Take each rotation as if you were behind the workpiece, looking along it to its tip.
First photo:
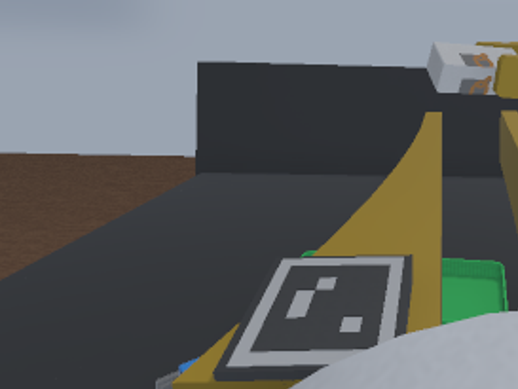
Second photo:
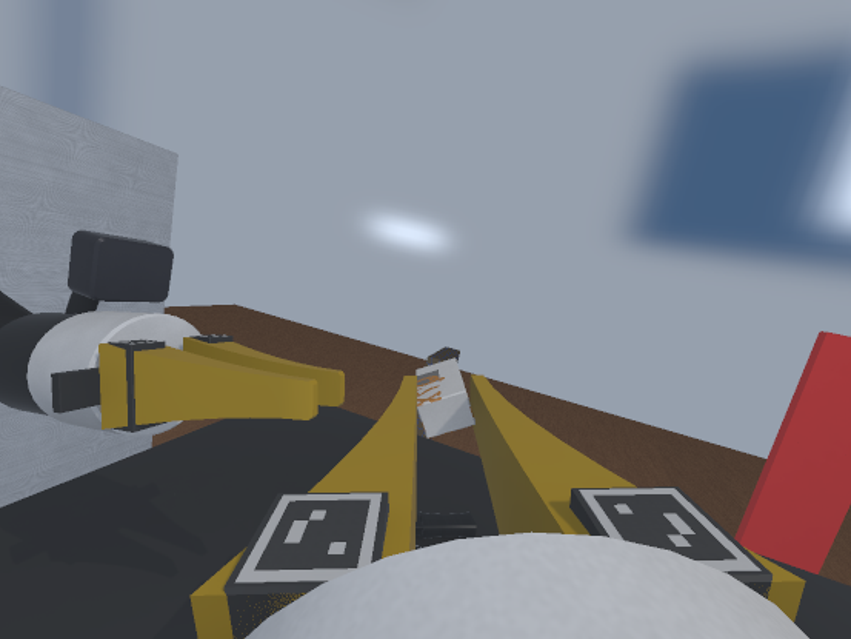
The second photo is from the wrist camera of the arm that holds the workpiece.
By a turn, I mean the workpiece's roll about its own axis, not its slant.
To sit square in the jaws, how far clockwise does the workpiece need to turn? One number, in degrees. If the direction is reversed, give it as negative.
17
